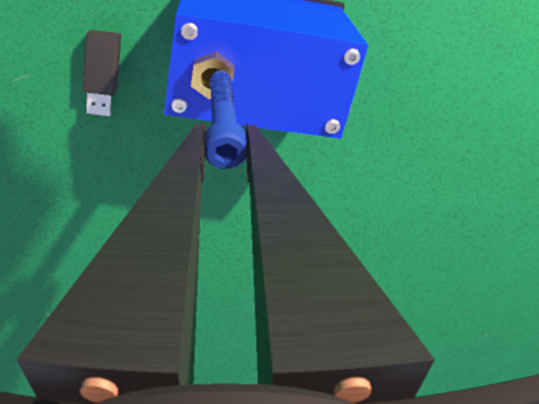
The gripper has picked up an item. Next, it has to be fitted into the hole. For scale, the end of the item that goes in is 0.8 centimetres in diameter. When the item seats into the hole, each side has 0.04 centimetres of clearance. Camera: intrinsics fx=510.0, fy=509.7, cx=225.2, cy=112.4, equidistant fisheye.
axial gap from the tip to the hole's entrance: 0.3 mm
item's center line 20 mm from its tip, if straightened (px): [220, 105]
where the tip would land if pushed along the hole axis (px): [220, 79]

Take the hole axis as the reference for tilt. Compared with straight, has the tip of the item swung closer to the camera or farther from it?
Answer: closer

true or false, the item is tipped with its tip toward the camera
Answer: true
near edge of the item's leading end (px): [221, 70]
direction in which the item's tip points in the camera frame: [-0.04, -0.50, 0.86]
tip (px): [220, 80]
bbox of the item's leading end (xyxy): [210, 70, 231, 89]
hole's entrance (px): [212, 78]
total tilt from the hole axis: 3.1°
